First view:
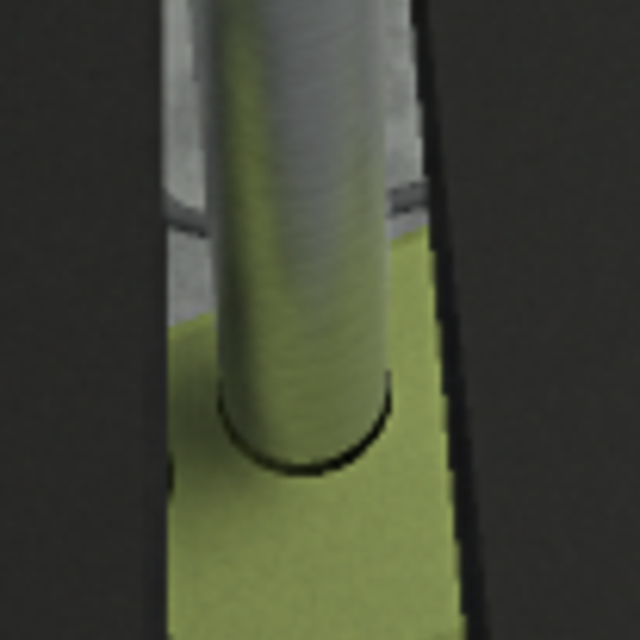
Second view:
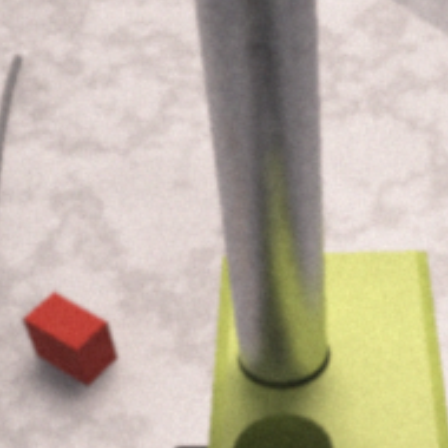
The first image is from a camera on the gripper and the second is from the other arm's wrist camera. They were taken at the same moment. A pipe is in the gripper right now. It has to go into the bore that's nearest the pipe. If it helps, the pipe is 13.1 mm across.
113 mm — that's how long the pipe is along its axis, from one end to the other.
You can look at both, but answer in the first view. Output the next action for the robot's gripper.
It's lined up and straight, so slide it straight in.
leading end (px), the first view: [304, 381]
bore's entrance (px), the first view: [305, 391]
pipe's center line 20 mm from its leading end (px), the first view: [298, 242]
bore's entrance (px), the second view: [284, 355]
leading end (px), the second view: [283, 348]
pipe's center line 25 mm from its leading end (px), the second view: [272, 212]
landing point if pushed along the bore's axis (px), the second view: [283, 355]
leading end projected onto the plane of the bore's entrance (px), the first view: [304, 390]
